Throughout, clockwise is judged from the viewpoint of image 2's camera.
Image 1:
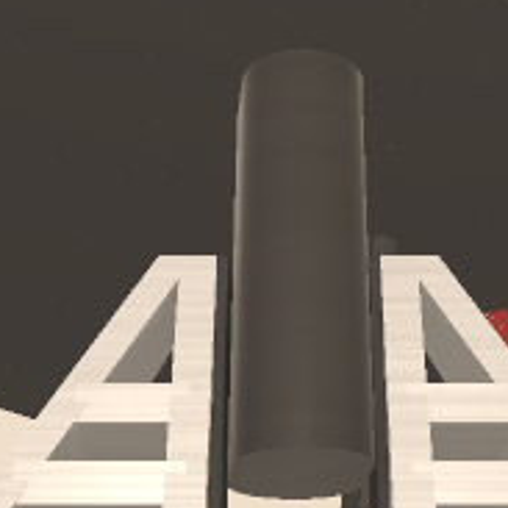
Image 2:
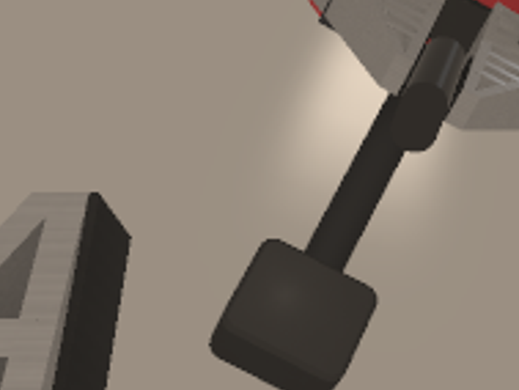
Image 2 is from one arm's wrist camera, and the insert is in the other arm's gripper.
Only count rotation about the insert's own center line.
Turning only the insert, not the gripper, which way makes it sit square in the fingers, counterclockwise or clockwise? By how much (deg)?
6 degrees clockwise
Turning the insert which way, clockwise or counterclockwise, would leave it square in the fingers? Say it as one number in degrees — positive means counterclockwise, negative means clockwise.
-6
